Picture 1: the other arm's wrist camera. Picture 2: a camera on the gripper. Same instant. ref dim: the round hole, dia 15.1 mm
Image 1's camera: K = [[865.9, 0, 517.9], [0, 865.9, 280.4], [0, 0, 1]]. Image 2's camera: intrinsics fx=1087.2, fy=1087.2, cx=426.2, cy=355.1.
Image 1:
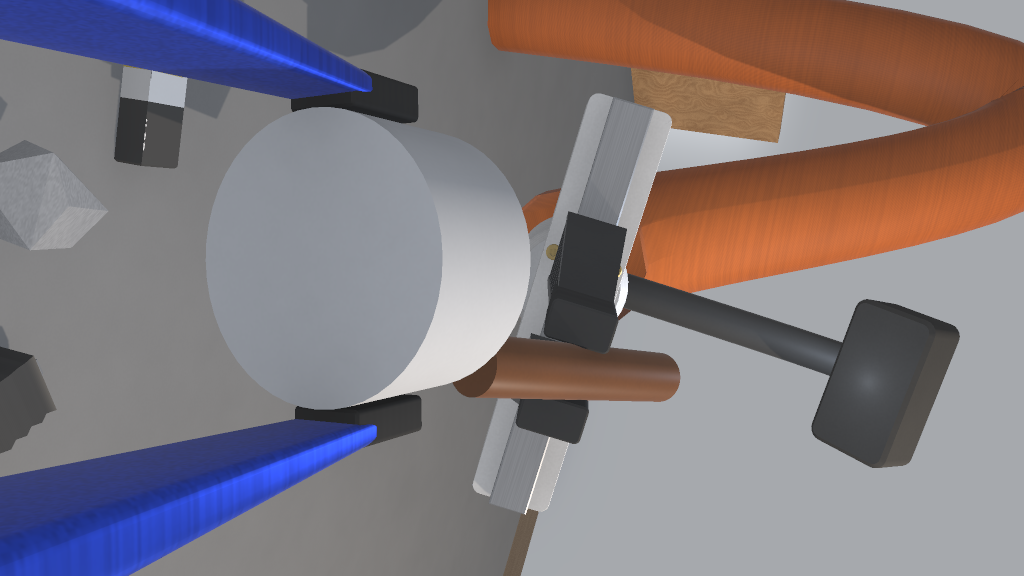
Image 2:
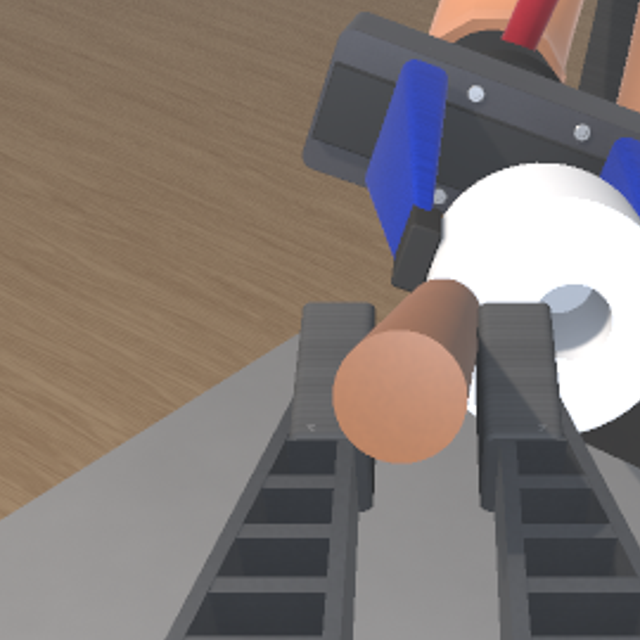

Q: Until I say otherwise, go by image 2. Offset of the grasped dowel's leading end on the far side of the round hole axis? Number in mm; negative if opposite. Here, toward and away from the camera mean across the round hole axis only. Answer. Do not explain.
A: -12
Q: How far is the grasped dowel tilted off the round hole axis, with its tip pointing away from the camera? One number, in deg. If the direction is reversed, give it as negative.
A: 14
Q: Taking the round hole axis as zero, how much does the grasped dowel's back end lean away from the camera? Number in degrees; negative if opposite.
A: -14
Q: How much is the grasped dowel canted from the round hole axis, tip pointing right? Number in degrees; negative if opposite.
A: 1
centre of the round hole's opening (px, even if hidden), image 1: x=422, y=239
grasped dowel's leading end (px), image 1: x=472, y=365
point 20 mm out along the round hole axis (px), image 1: x=476, y=242
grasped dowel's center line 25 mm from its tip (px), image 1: x=546, y=369
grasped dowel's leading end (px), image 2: x=442, y=317
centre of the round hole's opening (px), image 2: x=572, y=322
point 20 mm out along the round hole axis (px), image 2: x=585, y=363
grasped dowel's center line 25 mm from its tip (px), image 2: x=433, y=335
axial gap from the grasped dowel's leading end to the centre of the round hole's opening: 19 mm
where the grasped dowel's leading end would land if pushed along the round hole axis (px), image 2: x=442, y=282
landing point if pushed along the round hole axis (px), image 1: x=420, y=375
